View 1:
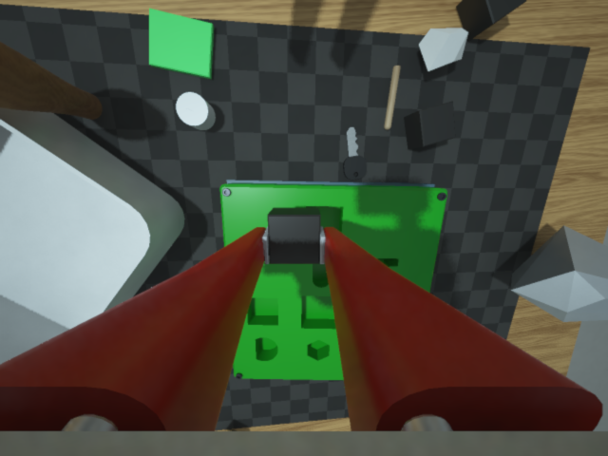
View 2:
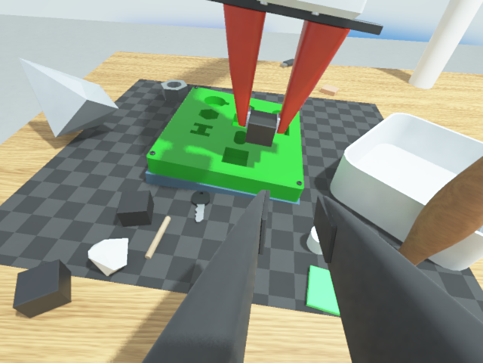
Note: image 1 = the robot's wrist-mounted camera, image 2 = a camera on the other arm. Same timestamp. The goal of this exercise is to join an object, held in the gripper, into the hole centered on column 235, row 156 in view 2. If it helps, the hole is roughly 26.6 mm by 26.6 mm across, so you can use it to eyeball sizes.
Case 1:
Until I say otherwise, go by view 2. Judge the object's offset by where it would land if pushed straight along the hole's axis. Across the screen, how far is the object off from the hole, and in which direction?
19.3 mm to the right
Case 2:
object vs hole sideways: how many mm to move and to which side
19.3 mm, left
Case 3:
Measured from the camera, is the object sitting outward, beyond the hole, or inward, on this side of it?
Inward
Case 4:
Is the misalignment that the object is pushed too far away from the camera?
No
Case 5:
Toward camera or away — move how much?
4.6 mm away from the camera.
